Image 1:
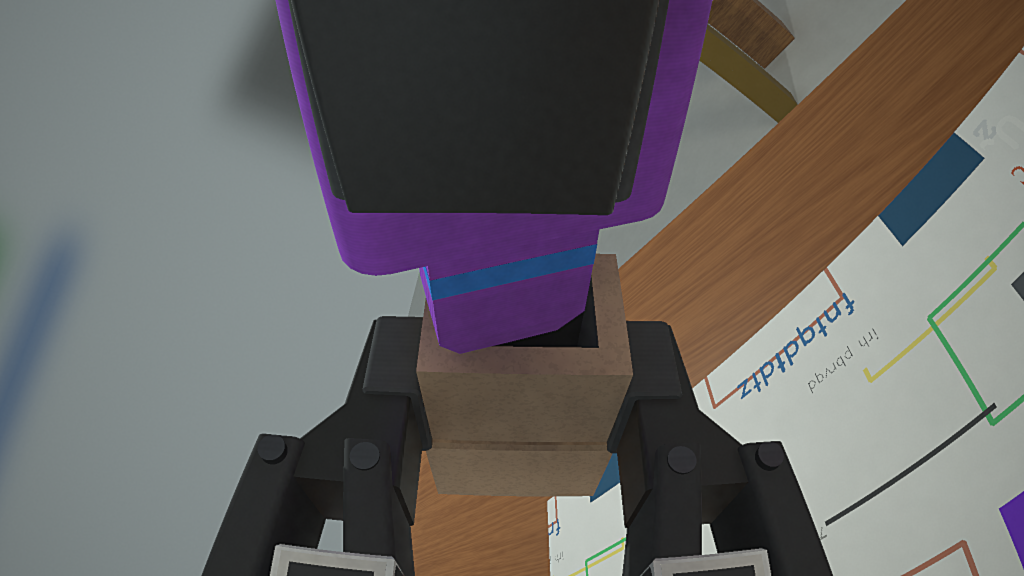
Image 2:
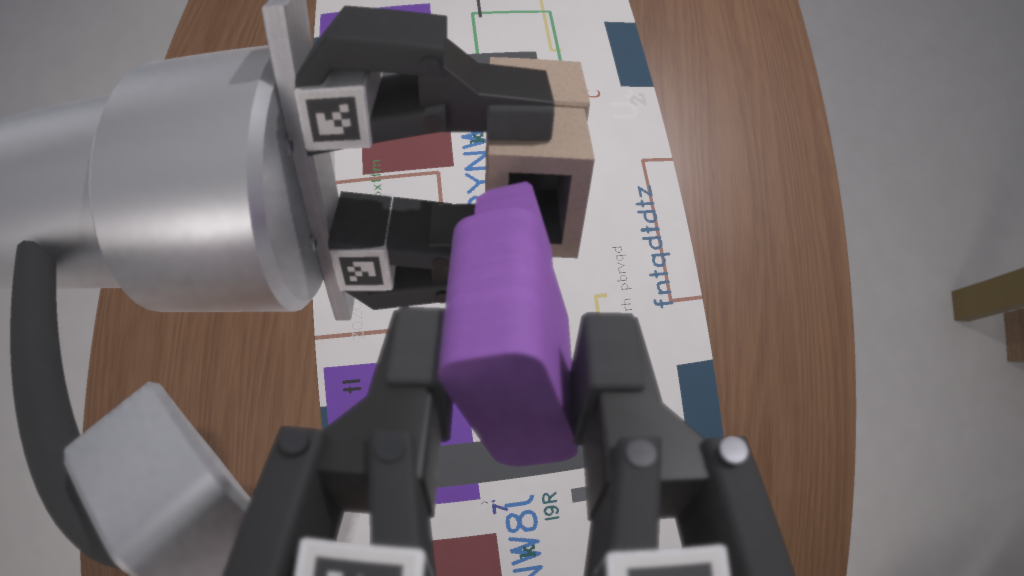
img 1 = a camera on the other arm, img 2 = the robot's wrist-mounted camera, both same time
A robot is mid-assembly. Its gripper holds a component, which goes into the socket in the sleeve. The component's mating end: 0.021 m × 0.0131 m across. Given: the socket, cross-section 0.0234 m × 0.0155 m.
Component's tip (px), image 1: [500, 317]
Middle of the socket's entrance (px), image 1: [525, 307]
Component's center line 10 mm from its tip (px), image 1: [500, 274]
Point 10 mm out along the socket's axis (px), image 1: [527, 267]
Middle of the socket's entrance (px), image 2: [536, 210]
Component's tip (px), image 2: [515, 209]
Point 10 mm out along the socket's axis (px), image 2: [538, 236]
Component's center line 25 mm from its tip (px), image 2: [515, 283]
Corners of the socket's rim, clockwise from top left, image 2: [508, 172], [572, 175], [562, 244], [505, 242]
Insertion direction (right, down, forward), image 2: [0.01, -0.74, 0.67]
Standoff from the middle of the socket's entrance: 4.9 mm
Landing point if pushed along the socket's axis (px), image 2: [515, 197]
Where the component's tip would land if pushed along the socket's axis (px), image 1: [500, 335]
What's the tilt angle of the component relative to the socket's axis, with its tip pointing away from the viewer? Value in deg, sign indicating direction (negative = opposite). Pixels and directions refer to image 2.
0.1
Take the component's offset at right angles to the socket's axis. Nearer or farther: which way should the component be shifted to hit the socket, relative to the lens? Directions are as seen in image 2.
Farther
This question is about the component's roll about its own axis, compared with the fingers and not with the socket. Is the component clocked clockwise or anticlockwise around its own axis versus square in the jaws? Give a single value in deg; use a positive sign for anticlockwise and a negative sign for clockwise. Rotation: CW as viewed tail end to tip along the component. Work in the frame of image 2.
17.3
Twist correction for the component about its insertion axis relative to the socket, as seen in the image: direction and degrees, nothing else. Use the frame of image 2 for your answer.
clockwise 17.9°
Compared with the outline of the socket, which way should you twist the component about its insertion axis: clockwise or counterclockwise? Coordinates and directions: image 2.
Twist it clockwise.
